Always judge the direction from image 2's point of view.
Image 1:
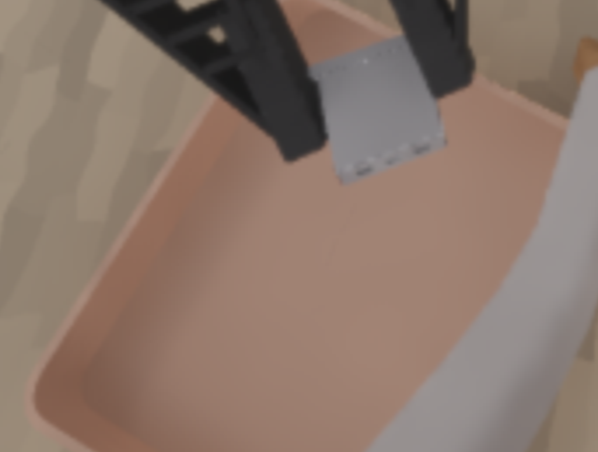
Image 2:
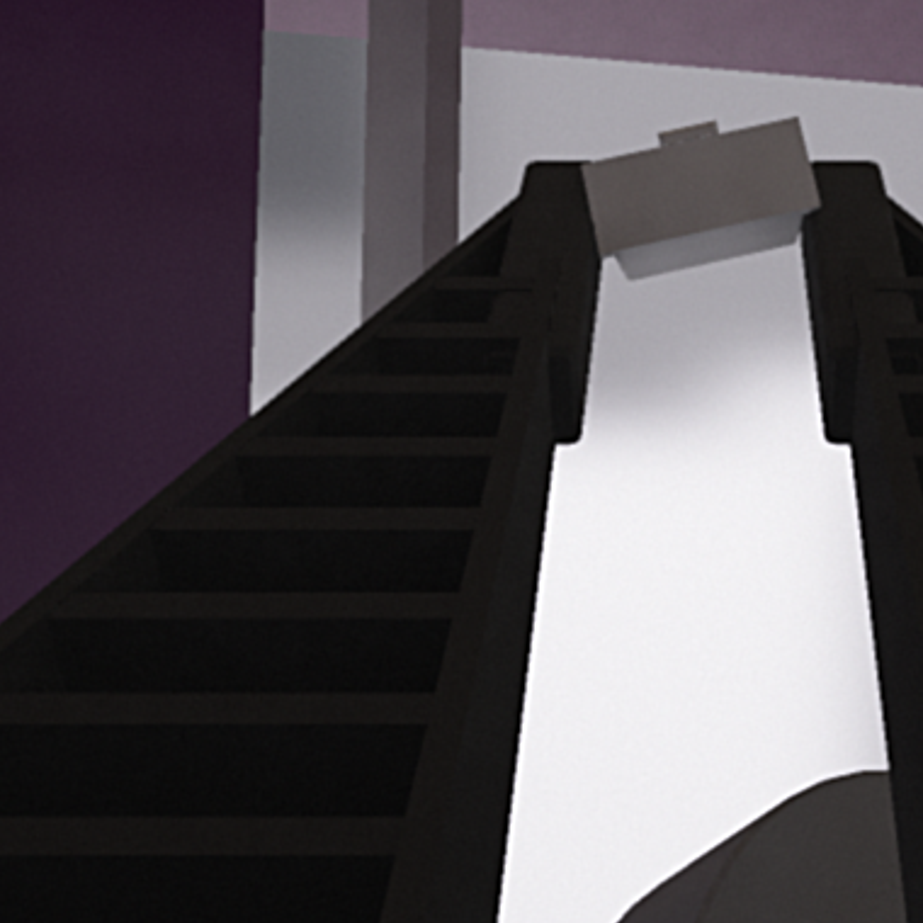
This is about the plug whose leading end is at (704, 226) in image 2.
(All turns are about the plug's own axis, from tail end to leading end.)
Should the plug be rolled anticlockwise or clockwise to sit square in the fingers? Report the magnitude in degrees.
clockwise, 13°

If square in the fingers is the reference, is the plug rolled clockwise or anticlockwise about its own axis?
anticlockwise
